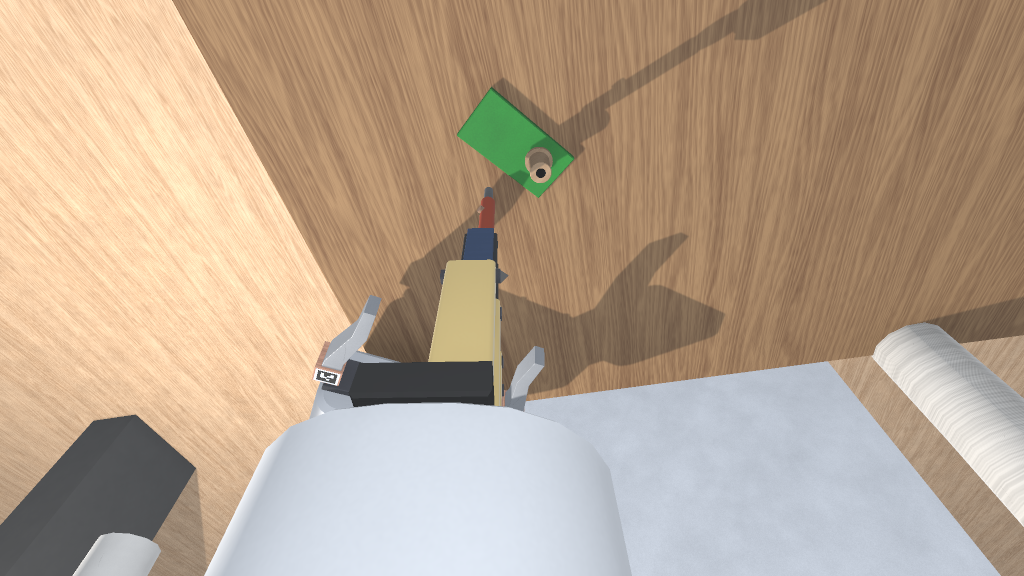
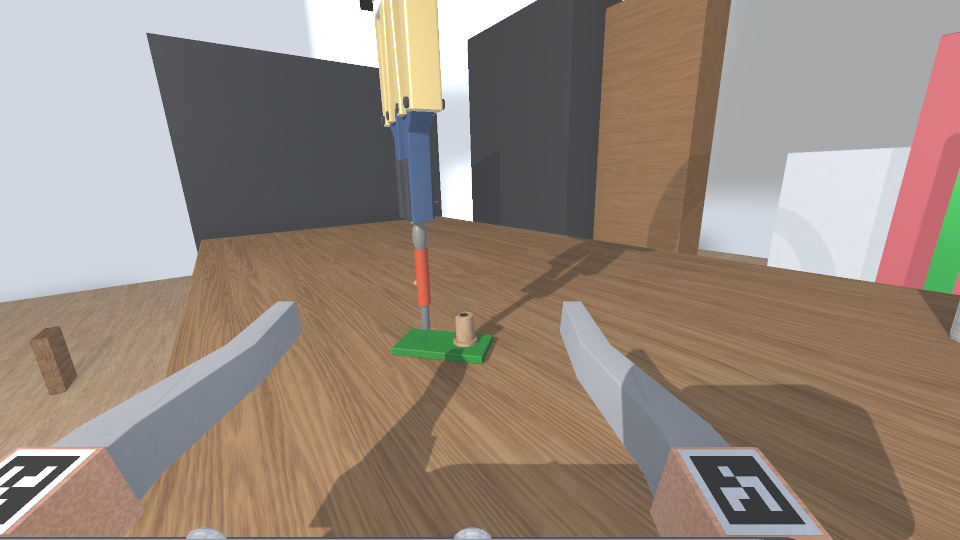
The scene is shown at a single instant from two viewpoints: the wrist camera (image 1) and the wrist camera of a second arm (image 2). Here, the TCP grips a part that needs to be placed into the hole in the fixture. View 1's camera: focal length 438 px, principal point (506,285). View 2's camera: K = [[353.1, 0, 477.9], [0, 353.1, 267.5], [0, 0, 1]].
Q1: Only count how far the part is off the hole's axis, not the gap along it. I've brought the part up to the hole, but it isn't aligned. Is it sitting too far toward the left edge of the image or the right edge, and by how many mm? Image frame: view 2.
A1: The left edge, 23.9 mm

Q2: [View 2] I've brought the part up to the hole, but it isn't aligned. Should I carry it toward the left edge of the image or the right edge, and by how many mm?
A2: The right edge, 23.9 mm

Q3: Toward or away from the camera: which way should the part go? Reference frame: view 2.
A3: Away from the camera

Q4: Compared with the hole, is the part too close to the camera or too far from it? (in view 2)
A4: Too close

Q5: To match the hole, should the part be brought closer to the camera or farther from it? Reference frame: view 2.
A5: Farther
